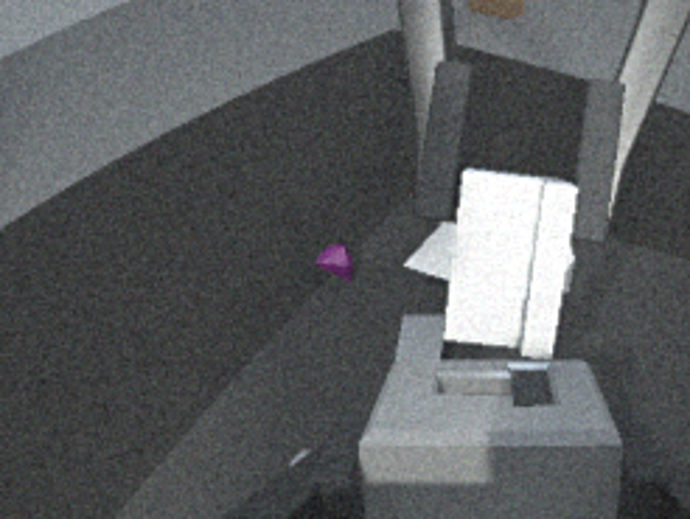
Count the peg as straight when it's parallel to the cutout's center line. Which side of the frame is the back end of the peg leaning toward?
Right
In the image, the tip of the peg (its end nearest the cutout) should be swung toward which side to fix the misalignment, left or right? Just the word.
right
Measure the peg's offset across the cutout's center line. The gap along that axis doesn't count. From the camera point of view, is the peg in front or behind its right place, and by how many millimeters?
Behind, 6.7 mm
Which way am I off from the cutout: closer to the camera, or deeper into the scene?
Deeper into the scene.
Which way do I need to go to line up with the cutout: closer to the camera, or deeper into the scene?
Closer to the camera.
